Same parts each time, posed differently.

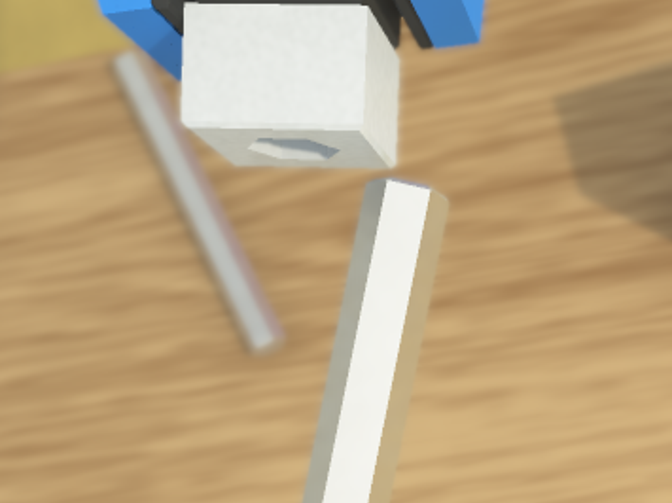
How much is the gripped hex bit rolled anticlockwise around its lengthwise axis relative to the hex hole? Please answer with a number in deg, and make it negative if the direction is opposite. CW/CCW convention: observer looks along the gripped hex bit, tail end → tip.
-12
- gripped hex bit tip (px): [409, 187]
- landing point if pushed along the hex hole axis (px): [410, 157]

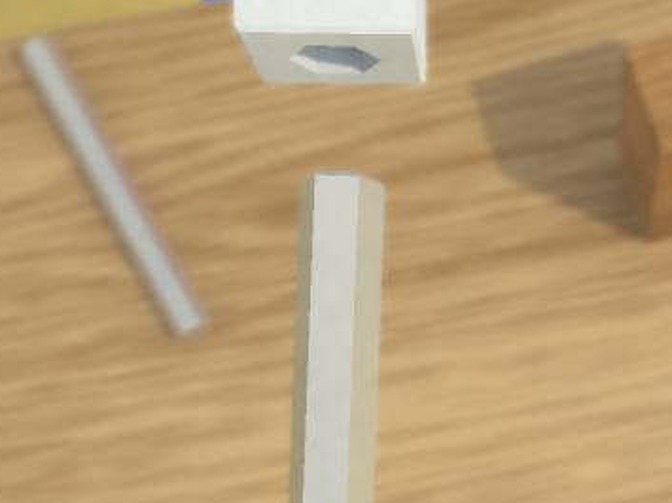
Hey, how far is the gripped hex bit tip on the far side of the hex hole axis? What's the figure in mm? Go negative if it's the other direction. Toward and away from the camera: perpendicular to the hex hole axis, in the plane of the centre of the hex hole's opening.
-2
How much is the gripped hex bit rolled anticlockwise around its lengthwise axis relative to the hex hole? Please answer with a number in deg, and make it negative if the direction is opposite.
2
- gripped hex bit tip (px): [342, 179]
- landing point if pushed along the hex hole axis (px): [343, 52]

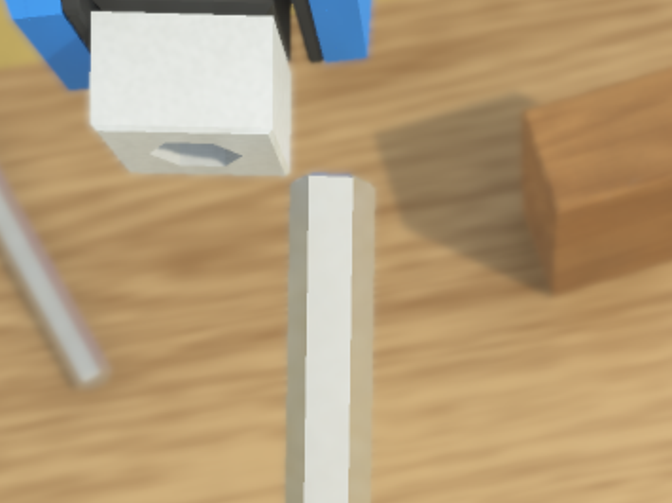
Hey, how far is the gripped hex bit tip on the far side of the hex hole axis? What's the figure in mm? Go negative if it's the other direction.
-5
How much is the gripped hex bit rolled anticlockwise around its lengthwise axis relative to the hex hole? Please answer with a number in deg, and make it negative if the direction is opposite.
-2
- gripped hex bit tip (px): [332, 181]
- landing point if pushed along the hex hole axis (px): [332, 147]

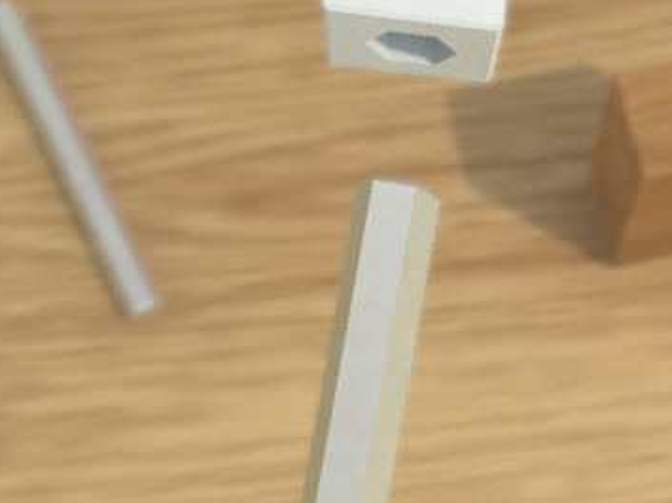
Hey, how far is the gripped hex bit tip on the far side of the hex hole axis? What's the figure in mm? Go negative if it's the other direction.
0
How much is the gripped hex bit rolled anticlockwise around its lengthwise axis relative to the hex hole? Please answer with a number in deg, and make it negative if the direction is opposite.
7
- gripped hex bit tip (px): [399, 189]
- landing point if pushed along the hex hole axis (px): [410, 48]

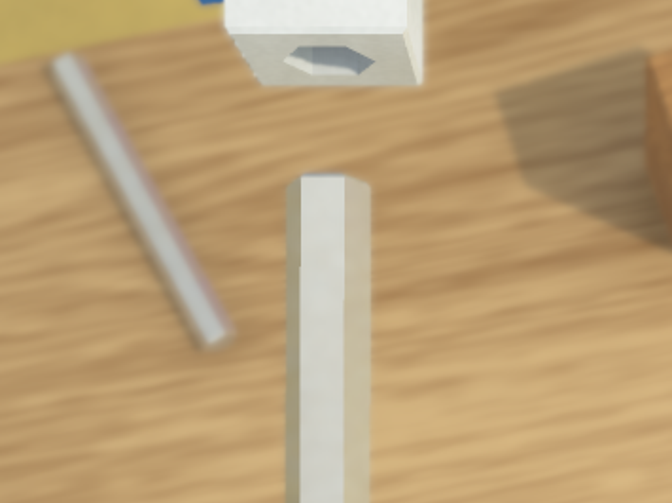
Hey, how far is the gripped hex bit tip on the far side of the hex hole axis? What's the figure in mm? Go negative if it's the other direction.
0
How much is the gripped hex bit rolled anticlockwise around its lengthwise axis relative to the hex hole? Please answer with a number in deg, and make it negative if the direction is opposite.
0
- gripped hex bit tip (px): [328, 181]
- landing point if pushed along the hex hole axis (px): [329, 61]

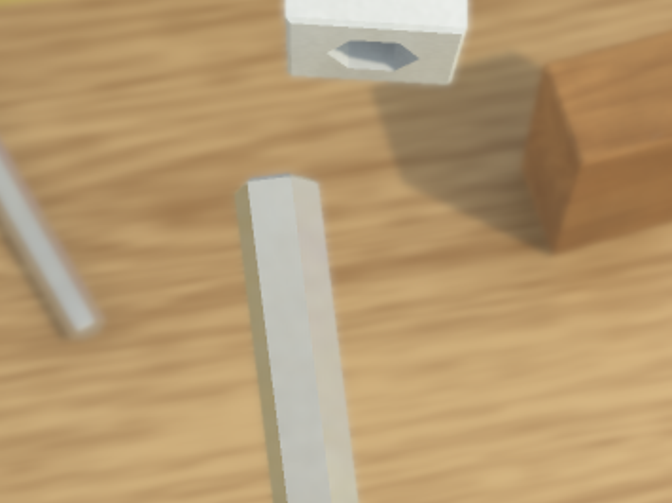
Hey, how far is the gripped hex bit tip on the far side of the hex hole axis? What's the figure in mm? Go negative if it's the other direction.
0
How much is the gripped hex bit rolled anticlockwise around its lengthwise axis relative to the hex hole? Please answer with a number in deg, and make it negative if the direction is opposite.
10
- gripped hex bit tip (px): [275, 183]
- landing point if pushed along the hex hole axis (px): [276, 49]

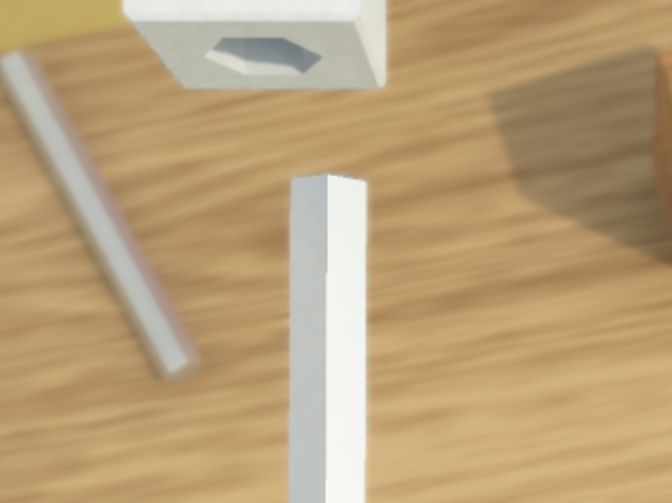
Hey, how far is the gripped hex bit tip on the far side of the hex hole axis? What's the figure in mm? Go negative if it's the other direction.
26
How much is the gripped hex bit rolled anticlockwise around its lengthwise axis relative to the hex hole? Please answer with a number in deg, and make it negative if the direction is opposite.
23
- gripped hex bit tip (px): [329, 180]
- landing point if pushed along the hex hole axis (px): [329, 166]

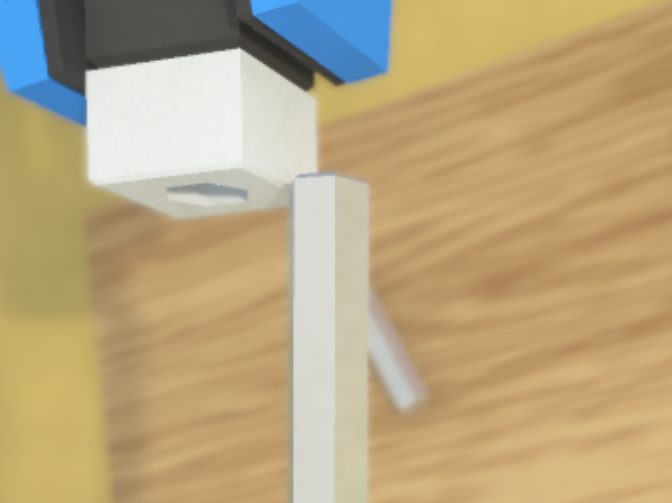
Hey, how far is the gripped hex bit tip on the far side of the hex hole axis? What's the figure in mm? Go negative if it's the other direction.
-6
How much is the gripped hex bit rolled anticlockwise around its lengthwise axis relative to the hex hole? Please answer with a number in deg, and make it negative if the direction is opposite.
-5
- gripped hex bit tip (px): [328, 181]
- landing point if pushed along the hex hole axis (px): [328, 178]
